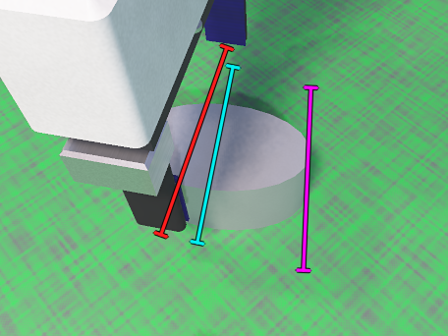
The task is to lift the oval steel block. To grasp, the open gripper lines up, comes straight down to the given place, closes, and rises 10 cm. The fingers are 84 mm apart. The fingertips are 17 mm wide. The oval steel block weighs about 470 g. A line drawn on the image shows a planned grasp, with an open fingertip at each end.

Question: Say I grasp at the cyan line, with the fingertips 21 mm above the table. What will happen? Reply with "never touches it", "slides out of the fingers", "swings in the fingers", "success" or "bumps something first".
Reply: success
